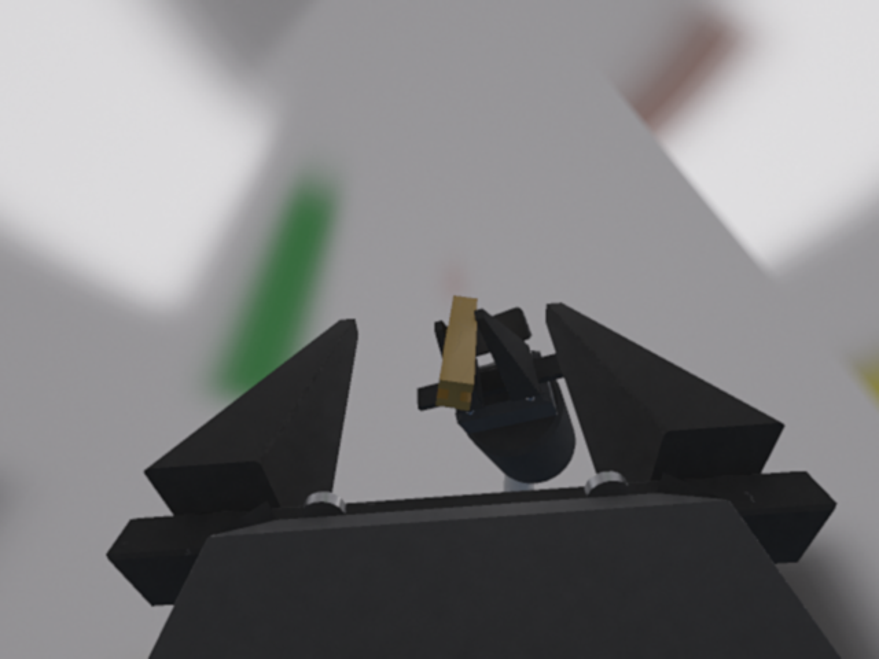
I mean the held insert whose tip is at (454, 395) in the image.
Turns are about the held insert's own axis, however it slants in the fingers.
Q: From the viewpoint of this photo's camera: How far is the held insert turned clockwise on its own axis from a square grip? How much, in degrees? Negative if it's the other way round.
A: +27
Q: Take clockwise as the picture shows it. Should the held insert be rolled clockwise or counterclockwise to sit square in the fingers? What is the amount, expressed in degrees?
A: Counterclockwise, 27 deg
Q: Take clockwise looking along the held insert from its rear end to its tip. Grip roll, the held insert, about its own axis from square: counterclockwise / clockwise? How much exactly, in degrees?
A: Counterclockwise, 27 deg
